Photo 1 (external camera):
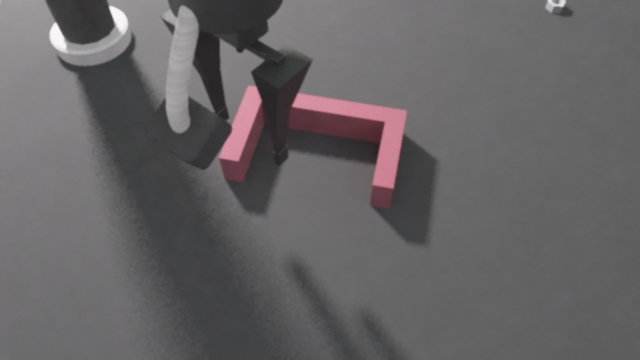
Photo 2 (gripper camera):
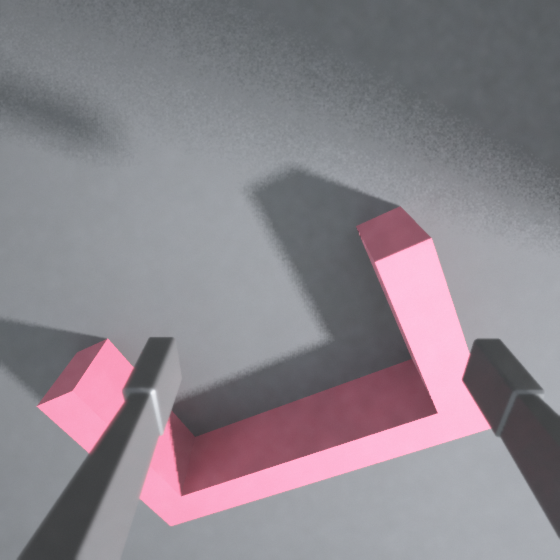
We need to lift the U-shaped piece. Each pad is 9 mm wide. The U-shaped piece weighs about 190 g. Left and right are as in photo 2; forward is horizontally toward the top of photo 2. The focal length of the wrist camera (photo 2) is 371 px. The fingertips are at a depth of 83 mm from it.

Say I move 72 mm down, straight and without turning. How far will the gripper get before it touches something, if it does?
About 48 mm

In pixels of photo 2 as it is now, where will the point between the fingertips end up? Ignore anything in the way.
(304, 239)

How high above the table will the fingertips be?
9 mm
